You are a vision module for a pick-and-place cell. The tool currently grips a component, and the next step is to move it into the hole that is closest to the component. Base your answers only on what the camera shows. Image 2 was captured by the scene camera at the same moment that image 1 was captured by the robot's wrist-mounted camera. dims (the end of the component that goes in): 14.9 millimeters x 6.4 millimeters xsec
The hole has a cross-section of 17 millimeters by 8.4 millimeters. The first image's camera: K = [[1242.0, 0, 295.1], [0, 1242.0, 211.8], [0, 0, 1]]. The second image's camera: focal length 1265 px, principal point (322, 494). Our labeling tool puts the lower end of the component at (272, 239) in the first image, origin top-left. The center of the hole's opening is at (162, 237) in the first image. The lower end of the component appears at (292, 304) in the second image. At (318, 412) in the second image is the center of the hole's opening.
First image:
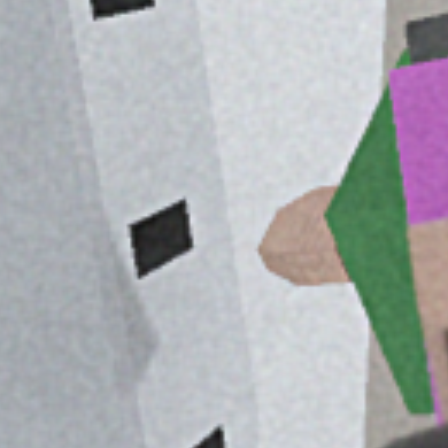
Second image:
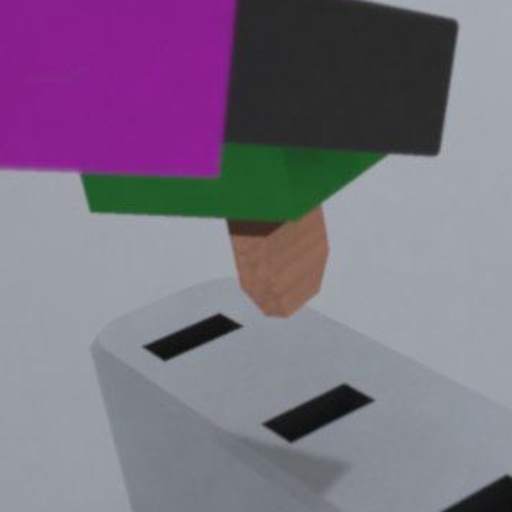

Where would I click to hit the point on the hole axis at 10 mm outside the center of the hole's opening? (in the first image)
(219, 236)

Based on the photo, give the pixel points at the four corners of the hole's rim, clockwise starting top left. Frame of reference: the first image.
(128, 225), (186, 197), (194, 248), (137, 280)

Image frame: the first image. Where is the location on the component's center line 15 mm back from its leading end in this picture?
(366, 230)

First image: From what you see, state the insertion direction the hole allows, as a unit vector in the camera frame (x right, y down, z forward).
[-0.90, 0.03, 0.44]

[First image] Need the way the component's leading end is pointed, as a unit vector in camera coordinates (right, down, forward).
[-0.88, 0.09, 0.46]

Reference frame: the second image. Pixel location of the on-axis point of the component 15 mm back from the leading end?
(274, 207)

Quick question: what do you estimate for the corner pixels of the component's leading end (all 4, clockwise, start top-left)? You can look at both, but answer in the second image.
(265, 316), (297, 290), (319, 292), (287, 318)

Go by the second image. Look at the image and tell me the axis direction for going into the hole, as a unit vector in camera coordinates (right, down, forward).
[0.12, 0.81, 0.57]

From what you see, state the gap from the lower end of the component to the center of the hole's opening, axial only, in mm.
20

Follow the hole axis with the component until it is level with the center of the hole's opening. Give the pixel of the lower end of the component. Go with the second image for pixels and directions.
(310, 416)

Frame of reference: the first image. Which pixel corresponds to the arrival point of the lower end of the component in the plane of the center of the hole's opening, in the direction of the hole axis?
(156, 241)

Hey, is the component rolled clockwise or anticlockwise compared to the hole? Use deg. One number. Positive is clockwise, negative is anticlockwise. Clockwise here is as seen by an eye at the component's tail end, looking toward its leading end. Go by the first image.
-23

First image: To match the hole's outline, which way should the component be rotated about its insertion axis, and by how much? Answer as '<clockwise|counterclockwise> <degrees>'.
clockwise 23

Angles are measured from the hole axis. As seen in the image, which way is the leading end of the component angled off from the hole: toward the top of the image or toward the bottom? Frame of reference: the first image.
bottom

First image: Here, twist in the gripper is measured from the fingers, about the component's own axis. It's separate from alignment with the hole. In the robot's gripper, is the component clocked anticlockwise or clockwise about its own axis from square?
Anticlockwise

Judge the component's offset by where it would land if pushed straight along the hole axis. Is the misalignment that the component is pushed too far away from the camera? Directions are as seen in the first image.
No
